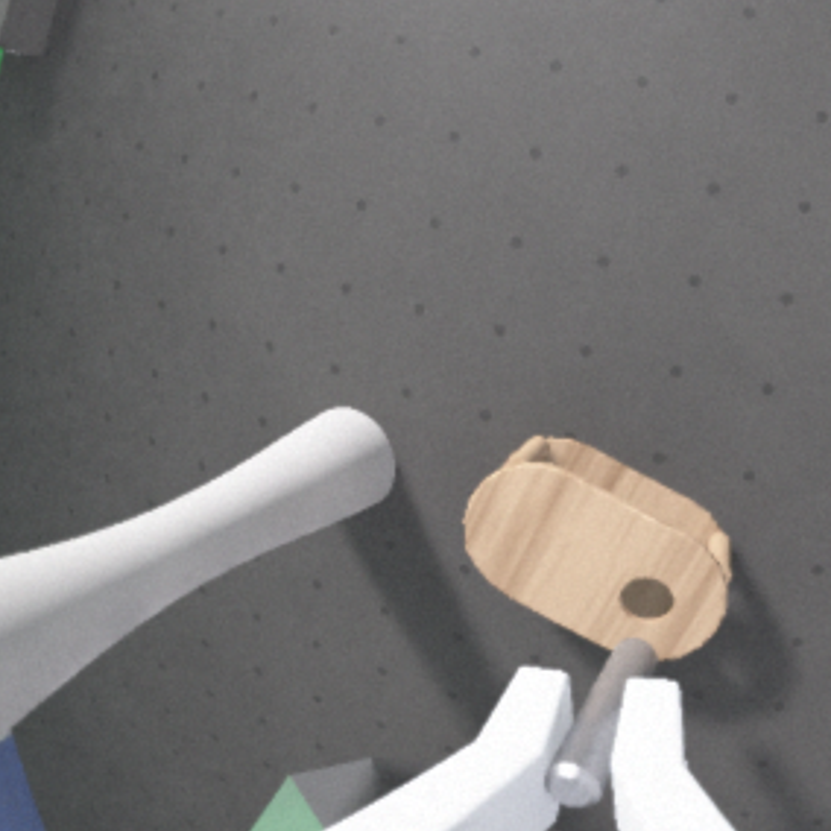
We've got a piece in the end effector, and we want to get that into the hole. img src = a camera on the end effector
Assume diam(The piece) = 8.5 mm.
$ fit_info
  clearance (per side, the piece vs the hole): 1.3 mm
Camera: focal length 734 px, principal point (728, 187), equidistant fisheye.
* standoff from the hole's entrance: 10.7 mm
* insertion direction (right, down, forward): [0.00, 0.08, 1.00]

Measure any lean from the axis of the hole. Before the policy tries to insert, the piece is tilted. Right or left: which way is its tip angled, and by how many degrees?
Right, 6 degrees
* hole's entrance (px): (646, 600)
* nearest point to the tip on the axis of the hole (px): (640, 625)

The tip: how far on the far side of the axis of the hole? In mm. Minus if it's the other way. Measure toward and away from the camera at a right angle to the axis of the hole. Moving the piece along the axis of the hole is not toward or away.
+6.6

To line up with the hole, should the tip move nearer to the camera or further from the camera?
nearer
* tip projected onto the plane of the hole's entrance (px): (643, 627)
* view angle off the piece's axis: 31 degrees
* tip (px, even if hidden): (637, 653)
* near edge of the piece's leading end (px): (640, 641)
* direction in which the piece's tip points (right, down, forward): [0.10, 0.13, 0.99]

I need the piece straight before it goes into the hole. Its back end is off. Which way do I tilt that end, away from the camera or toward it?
Away from the camera.

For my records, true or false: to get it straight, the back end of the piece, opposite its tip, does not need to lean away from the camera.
False
